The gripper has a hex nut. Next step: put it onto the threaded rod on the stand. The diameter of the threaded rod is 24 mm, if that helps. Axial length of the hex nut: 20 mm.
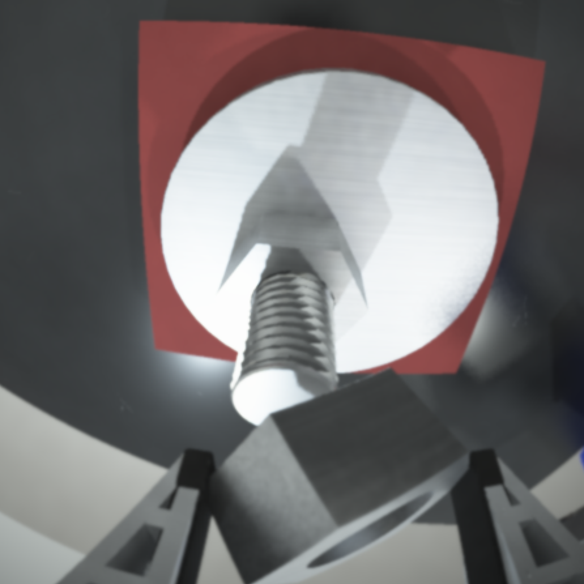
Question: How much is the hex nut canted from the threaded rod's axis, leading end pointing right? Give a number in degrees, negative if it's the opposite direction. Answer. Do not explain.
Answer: -29
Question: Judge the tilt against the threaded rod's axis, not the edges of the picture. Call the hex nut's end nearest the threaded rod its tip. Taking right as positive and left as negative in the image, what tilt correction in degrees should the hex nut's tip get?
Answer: 29°
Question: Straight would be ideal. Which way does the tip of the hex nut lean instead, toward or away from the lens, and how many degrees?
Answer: Toward the lens, 6°
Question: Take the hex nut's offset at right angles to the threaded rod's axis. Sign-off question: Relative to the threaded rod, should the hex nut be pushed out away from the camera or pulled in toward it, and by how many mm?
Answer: Out away from the camera, 3.7 mm
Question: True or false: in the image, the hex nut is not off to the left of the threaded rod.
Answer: True
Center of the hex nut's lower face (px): (315, 447)
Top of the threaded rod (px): (284, 403)
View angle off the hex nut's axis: 68°
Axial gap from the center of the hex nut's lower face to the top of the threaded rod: 14.2 mm
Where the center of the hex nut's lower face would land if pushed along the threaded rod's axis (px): (316, 393)
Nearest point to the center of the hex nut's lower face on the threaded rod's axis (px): (278, 456)
